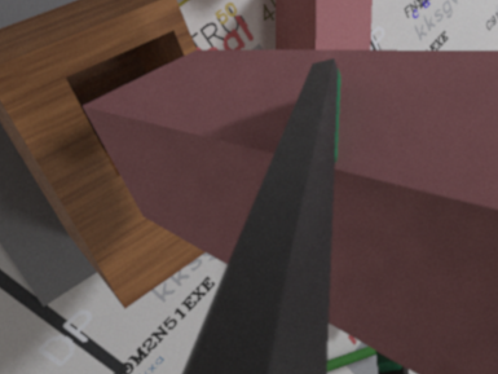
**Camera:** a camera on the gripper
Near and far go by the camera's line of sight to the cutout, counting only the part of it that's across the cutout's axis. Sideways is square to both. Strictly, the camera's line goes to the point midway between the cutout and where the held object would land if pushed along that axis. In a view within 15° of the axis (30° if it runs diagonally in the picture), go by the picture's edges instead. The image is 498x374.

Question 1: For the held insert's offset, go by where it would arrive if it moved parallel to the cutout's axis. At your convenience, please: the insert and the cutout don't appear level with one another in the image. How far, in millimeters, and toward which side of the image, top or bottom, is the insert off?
Toward the bottom, 4.8 mm

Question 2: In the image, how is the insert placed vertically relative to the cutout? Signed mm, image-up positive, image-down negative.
-4.8 mm

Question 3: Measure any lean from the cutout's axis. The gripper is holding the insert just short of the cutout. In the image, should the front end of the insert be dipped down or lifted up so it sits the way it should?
up
